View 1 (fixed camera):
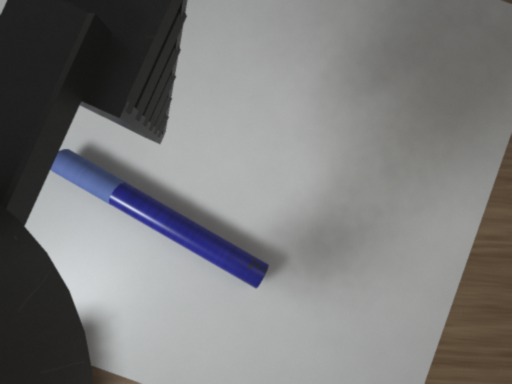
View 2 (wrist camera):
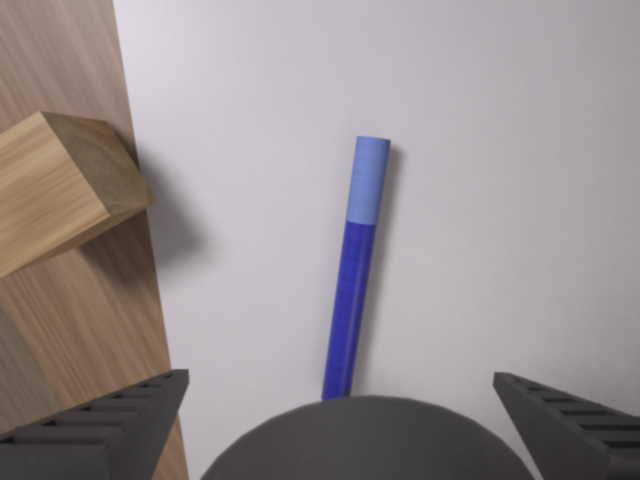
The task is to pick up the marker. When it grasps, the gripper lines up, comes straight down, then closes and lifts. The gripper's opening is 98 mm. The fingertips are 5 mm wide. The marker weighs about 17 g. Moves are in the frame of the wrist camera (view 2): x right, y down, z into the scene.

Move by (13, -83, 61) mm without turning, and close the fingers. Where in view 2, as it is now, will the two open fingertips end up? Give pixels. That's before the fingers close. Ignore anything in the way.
(260, 156) and (464, 160)

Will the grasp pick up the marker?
Yes.
